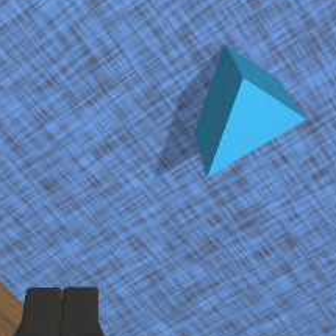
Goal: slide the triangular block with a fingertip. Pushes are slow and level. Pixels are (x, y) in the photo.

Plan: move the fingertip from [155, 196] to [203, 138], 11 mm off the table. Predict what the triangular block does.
It slides along with almost no turn.
